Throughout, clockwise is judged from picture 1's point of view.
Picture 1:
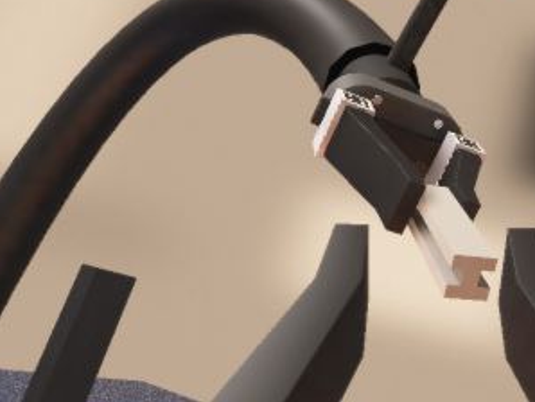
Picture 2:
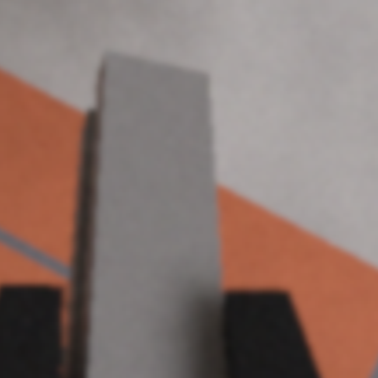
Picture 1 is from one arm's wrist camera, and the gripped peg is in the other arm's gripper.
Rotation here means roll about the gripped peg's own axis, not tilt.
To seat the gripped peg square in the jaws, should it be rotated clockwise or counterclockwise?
clockwise
